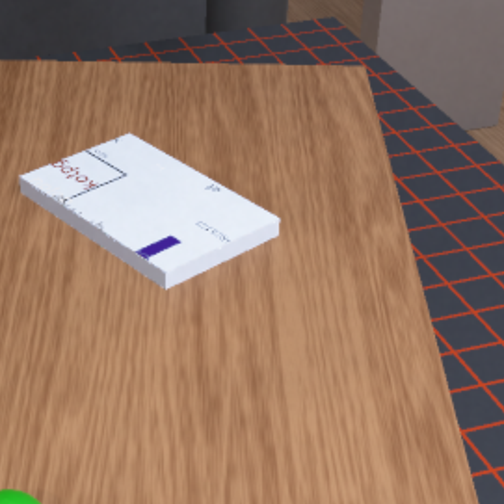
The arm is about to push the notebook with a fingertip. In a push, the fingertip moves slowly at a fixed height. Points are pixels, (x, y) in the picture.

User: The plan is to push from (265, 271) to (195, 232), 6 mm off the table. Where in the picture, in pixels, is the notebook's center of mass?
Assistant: (146, 205)

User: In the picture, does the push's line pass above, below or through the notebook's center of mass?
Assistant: Through it

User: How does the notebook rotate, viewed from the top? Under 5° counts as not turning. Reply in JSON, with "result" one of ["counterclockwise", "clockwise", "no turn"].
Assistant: {"result": "no turn"}
